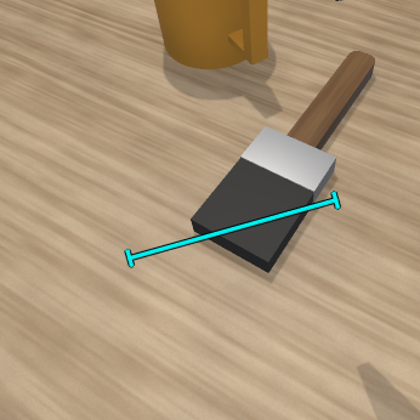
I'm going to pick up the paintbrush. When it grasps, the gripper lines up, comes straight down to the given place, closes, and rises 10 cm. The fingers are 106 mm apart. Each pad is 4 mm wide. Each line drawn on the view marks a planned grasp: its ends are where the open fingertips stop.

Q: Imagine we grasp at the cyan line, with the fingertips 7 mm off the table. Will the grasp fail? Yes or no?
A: Yes
